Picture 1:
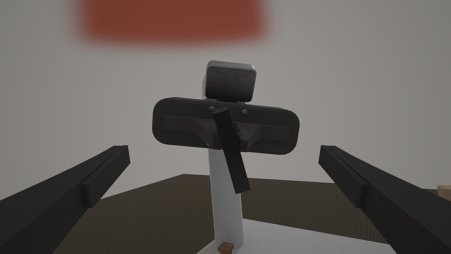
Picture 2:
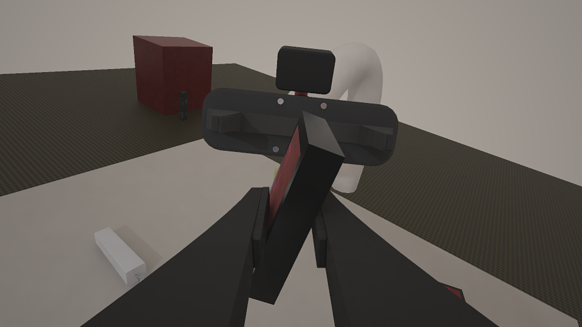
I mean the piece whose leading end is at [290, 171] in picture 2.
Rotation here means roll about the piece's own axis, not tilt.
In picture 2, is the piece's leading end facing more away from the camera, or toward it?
Away
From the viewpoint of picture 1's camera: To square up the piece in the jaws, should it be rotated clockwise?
Yes
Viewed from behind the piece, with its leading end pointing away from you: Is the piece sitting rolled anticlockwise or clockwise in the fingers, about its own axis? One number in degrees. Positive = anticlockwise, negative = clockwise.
-21.2
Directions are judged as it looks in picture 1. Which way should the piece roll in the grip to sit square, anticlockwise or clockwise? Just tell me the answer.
Clockwise
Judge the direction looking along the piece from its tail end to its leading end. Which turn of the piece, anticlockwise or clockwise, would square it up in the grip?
Anticlockwise
